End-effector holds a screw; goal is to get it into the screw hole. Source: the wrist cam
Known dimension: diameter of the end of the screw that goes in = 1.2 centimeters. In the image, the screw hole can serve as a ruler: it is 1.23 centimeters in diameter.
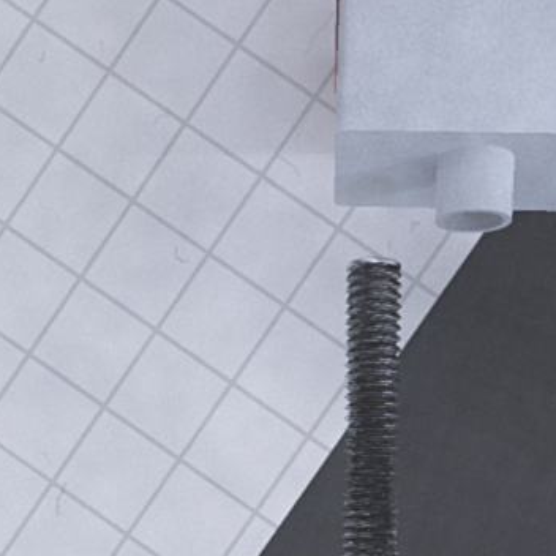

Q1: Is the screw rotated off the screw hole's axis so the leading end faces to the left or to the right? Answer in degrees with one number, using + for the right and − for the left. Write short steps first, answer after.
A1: Leading end at x=374, y=264
50 mm back along its center line: x=370, y=501
If it were straight, that would be at x=366, y=500
The difference has a component of 5.0 px to the right
At about 4.75 px/mm, that's 5.0 / 4.75 = 1.1 mm
Its rear end leans asin(1.1 / 50) = 1° that way, so its leading end points to the left
Answer: -1
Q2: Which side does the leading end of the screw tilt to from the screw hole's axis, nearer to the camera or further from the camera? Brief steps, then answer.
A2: If it were straight, the screw would be seen about 76° from end-on
It's seen about 74° from end-on
Its rear end leans 76 - 74 = 2° nearer to the camera, so its leading end points further from the camera
Answer: Further
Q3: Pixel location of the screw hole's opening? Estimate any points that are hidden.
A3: x=473, y=221
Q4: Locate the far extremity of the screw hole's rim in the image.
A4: x=470, y=230
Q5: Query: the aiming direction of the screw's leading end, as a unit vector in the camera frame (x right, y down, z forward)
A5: [0.02, -1.00, 0.02]
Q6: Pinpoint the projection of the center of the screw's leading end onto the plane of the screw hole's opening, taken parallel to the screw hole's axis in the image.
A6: x=375, y=225
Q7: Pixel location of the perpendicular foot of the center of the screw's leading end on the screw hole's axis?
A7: x=471, y=261
